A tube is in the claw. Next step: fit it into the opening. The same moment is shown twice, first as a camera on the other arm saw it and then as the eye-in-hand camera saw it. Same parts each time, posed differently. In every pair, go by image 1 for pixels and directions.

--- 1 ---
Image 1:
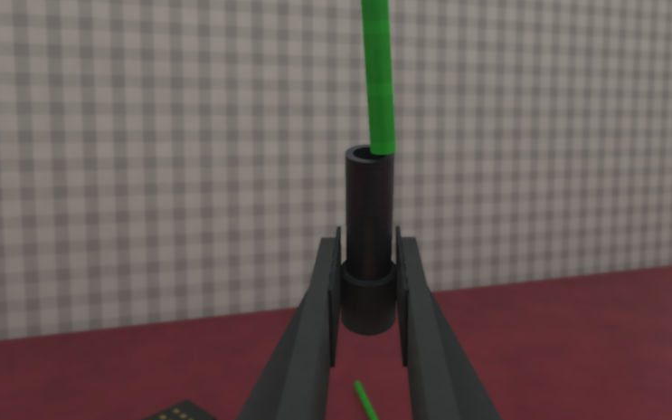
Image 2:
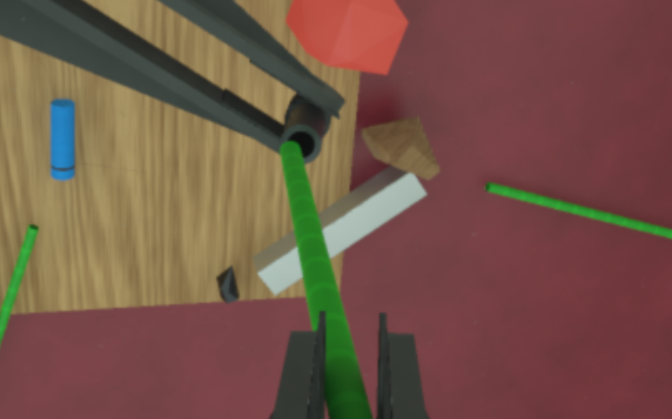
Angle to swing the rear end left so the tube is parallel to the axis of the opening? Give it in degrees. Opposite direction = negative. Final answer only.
-4
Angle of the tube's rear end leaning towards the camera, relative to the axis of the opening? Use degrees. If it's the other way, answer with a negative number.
-6
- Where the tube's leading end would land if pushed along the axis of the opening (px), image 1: (383, 155)
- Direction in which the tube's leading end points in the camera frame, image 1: [0.06, 0.96, 0.28]
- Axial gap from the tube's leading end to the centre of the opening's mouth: 1 mm

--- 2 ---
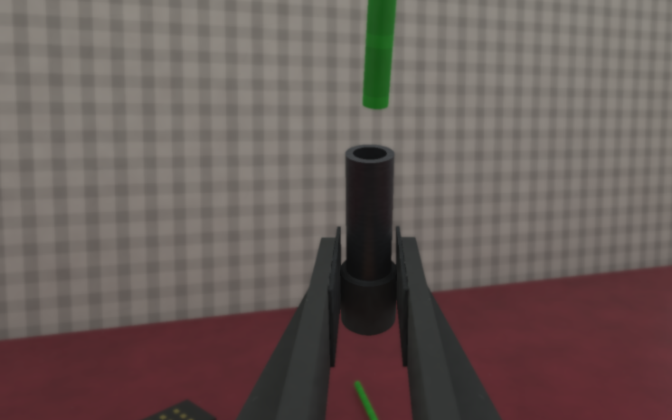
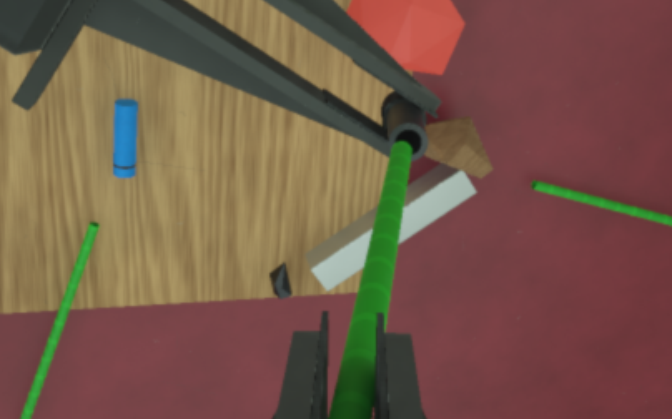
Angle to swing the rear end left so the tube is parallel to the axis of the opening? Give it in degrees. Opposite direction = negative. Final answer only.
3
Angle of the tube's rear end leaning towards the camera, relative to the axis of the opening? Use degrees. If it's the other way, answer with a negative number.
4
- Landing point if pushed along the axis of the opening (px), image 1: (374, 156)
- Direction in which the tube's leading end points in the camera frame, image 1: [-0.06, 0.90, 0.44]
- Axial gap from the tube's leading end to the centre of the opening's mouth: 12 mm

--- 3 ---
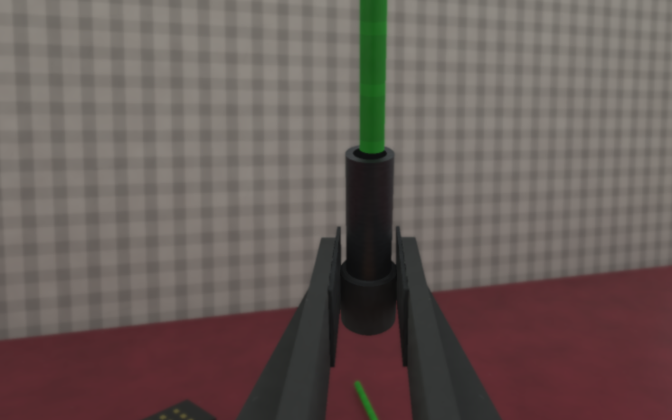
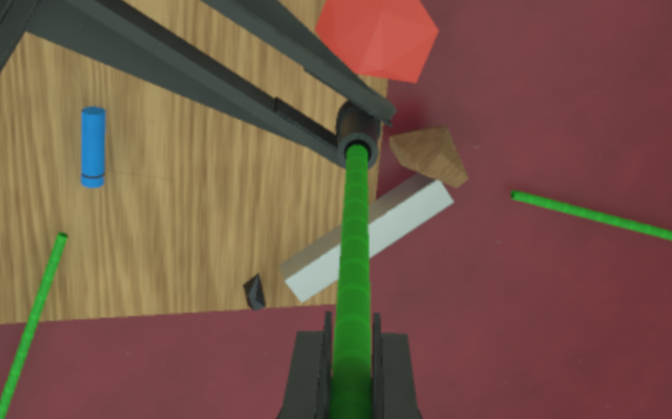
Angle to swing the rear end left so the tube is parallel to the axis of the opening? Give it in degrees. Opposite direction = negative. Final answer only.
0
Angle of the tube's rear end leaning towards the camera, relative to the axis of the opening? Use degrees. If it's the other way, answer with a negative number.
0
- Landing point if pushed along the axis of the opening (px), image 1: (371, 153)
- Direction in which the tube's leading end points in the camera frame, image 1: [-0.01, 0.93, 0.38]
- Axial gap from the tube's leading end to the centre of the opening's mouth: 1 mm

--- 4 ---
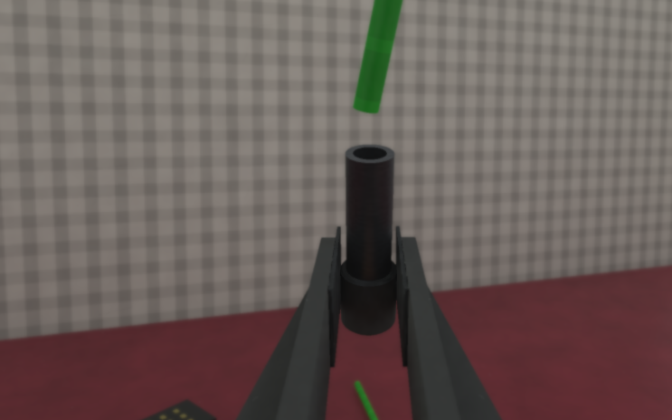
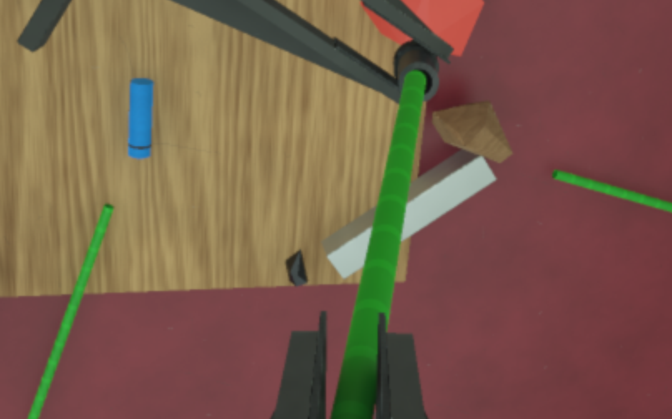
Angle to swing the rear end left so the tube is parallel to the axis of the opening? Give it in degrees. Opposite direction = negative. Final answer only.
11
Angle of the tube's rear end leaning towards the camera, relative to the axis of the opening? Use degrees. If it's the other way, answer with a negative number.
-2
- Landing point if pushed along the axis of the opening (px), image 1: (365, 156)
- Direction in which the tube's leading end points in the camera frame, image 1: [-0.20, 0.92, 0.34]
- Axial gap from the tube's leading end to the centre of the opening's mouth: 11 mm

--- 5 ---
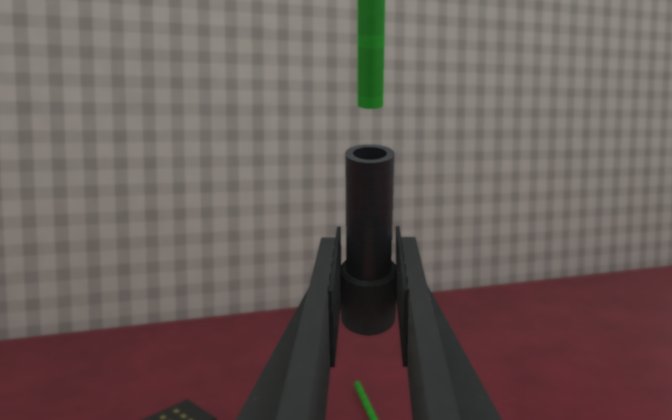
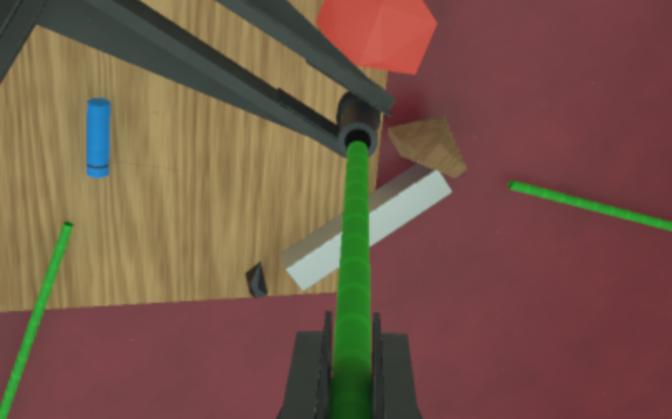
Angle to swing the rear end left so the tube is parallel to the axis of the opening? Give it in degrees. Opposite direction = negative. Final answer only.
0
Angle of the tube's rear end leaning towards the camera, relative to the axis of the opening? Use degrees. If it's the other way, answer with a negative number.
0
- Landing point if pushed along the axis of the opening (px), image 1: (369, 153)
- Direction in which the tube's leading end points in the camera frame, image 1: [-0.01, 0.93, 0.38]
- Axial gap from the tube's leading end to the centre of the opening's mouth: 11 mm
